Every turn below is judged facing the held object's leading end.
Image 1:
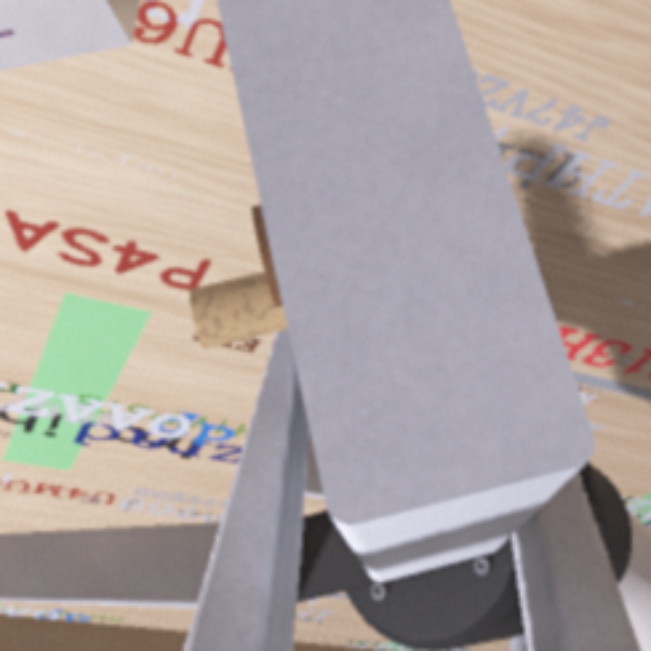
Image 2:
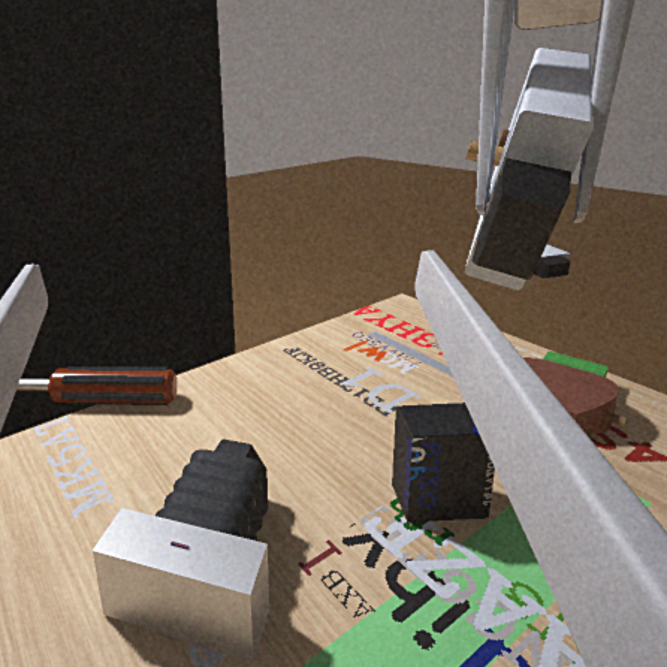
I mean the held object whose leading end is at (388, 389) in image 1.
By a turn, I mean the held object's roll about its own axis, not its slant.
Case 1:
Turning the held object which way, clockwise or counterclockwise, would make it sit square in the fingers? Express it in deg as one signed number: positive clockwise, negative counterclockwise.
-12
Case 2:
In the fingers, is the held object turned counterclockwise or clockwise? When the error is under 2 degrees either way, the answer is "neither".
Clockwise
